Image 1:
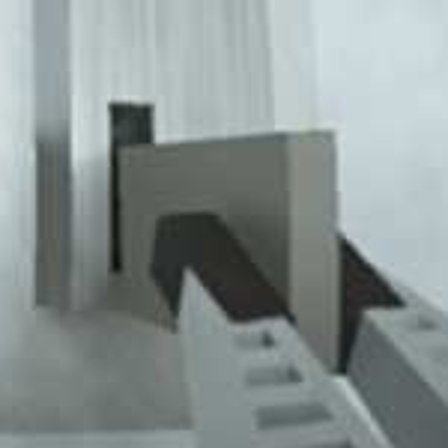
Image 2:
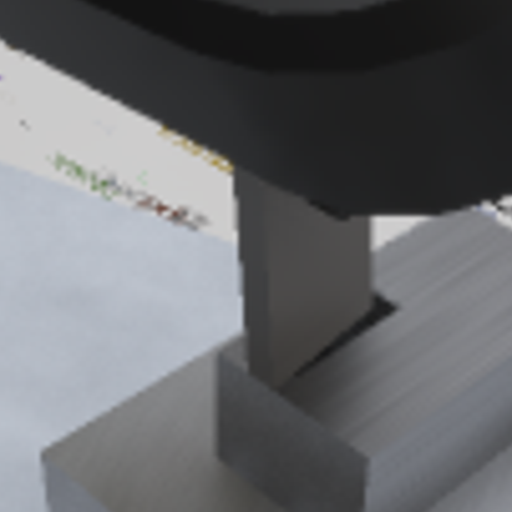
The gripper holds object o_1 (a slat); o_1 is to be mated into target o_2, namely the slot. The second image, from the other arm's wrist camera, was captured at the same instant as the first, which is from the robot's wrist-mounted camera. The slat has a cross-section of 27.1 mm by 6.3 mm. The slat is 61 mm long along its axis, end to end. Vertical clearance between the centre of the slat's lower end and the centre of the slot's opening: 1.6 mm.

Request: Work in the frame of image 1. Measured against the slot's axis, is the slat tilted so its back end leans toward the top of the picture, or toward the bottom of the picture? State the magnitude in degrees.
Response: Down, 6°
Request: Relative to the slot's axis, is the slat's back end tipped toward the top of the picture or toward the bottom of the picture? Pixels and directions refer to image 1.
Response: Down
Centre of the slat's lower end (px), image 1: [138, 229]
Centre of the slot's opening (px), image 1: [133, 188]
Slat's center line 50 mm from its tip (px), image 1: [270, 248]
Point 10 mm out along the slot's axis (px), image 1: [152, 182]
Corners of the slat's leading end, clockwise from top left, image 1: [118, 147], [153, 146], [157, 309], [122, 311]
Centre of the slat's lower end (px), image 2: [311, 341]
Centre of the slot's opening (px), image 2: [335, 330]
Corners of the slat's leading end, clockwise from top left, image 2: [248, 374], [345, 294], [371, 309], [274, 391]
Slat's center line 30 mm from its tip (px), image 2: [307, 217]
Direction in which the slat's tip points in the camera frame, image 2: [0.06, 0.73, 0.68]
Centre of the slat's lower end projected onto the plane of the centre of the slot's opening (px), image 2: [310, 347]
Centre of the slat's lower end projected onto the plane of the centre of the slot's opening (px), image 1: [135, 229]
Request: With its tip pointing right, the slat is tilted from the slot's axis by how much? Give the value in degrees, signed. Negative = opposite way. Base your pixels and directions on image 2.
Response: +4
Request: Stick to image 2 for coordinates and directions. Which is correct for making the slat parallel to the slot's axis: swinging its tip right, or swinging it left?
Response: Left
